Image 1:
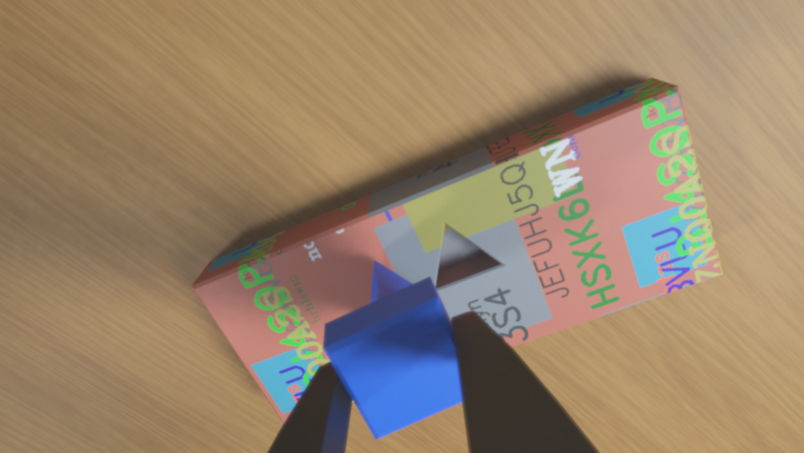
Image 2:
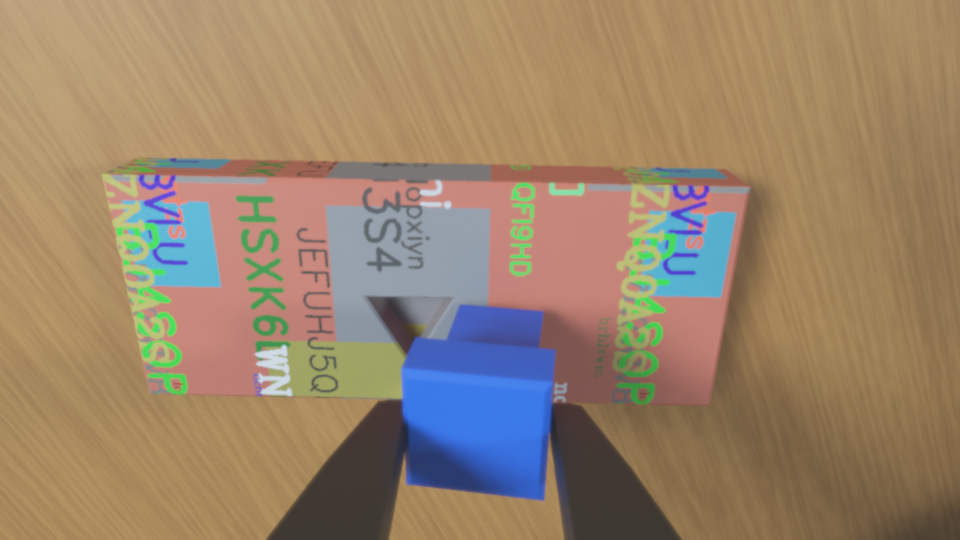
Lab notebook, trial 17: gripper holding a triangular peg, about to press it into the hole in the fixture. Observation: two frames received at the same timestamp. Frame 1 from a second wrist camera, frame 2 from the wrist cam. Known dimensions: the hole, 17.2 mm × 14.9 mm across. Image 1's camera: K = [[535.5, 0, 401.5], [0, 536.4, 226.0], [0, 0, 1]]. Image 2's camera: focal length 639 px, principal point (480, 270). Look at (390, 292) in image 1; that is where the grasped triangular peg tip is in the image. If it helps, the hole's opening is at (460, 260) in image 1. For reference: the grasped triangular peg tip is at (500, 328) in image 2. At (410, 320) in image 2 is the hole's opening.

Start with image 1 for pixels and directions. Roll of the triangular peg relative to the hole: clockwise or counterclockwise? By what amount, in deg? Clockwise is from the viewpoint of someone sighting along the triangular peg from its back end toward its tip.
0°

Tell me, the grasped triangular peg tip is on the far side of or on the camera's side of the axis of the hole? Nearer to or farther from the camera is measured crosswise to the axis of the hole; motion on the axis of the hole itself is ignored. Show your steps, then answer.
Image 1: tip at (390, 292), hole at (460, 260)
Image 2: tip at (500, 328), hole at (410, 320)
Let g be the gap along the axis, d the offset away from image 1's camera, and s the offset to the right in image 1
s ≈ -17.1 mm
In image 1 it looks 4.3 mm out along the axis: 0.46 g + 0.88 d + 0.13 s = 4.3
In image 2 it looks -2.5 mm out along the axis: 0.47 g - 0.88 d - 0.09 s = -2.5
Solving: g = 2.7 mm, d = 6.0 mm
Answer: far side

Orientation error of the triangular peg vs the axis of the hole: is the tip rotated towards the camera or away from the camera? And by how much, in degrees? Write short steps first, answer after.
If it were straight, the triangular peg would be seen about 30° from end-on
It's seen about 26° from end-on
Its back end leans 30 - 26 = 4° towards the camera, so its tip points away from the camera
Answer: away, 4°
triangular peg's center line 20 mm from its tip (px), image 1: (398, 335)
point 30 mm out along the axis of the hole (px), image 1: (475, 333)
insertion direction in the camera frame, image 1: [0.01, -0.39, 0.92]
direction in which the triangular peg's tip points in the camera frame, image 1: [-0.10, -0.31, 0.94]
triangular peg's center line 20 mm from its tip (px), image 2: (486, 387)
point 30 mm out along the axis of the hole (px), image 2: (388, 409)
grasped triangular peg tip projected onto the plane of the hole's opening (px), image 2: (500, 322)
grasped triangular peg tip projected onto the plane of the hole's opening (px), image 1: (391, 287)
